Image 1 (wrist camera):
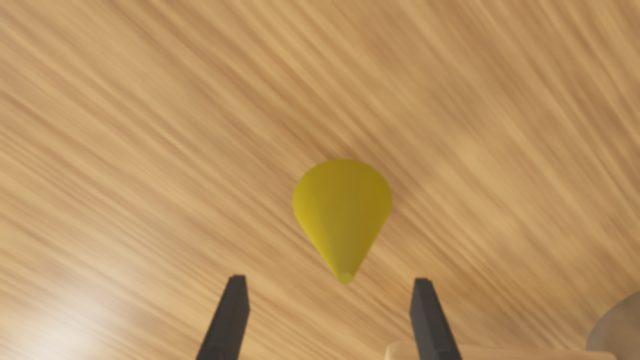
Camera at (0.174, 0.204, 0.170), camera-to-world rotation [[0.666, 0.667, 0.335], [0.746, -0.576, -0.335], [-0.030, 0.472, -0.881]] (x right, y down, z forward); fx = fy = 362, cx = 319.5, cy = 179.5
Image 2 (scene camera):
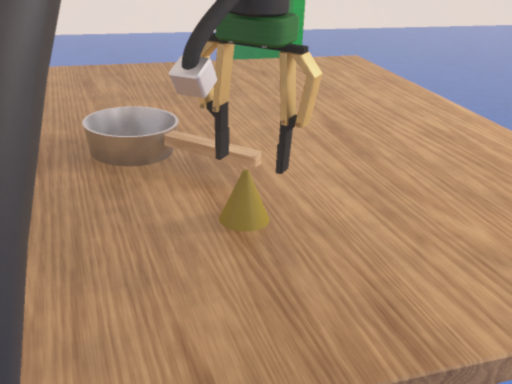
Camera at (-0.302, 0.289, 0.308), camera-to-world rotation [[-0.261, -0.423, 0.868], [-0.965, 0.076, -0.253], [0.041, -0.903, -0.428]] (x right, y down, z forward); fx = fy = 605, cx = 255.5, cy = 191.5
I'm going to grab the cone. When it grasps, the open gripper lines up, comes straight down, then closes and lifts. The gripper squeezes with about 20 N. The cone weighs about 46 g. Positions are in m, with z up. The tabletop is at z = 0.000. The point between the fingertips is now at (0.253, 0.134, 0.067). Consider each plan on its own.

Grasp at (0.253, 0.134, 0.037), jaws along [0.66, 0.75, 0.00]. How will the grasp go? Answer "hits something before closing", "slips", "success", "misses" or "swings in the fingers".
success

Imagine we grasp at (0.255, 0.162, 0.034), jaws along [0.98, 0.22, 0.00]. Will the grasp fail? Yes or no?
Yes

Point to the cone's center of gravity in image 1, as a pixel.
(342, 220)

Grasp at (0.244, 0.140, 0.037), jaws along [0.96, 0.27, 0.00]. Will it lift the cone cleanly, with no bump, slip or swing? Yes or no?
Yes

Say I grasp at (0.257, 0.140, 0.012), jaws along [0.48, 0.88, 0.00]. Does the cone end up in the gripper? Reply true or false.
true

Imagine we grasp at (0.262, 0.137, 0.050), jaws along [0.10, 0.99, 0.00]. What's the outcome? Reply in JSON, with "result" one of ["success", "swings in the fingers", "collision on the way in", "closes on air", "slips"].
{"result": "success"}

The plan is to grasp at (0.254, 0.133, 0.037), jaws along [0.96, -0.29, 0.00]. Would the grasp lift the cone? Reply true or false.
true

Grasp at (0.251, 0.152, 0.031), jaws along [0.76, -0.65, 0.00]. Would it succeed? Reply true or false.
true
